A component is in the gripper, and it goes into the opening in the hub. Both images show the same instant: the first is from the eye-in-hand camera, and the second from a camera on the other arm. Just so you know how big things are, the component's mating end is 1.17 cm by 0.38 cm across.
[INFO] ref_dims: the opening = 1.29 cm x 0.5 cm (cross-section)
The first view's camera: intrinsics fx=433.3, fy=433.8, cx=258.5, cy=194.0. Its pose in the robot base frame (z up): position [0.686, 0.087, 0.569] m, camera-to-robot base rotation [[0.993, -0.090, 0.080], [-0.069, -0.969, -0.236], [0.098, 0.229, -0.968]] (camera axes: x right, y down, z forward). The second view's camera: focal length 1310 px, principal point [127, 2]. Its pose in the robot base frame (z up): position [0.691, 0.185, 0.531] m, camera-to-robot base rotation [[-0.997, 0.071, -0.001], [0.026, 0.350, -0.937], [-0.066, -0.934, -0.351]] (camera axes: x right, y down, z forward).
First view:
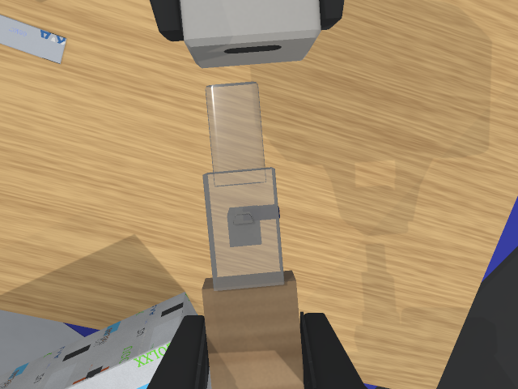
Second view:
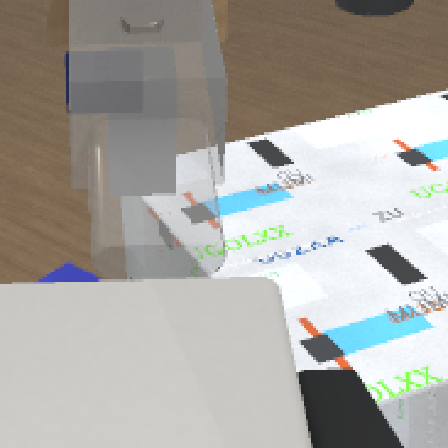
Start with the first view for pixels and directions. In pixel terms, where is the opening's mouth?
[252, 49]

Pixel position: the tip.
[231, 84]

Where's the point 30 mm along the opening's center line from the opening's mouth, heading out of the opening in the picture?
[263, 183]

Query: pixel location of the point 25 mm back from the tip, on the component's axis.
[241, 197]

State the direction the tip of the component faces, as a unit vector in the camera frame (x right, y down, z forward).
[-0.09, -0.99, -0.09]

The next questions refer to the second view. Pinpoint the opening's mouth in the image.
[98, 342]

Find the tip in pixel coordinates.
[159, 261]

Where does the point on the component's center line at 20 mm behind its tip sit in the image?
[147, 128]

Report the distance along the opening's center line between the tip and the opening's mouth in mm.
7.5 mm

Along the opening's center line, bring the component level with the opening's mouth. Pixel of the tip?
[164, 322]

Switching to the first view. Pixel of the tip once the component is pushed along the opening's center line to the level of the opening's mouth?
[228, 49]

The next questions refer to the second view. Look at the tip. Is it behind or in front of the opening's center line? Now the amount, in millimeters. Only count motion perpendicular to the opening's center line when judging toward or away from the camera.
in front, 1.7 mm

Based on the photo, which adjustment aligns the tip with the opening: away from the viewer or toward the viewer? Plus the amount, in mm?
away, 1.7 mm

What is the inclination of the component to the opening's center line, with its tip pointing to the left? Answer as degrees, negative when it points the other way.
0

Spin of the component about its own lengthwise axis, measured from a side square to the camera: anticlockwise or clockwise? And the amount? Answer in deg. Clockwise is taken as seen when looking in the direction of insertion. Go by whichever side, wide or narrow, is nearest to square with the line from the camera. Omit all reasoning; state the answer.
anticlockwise, 4 degrees
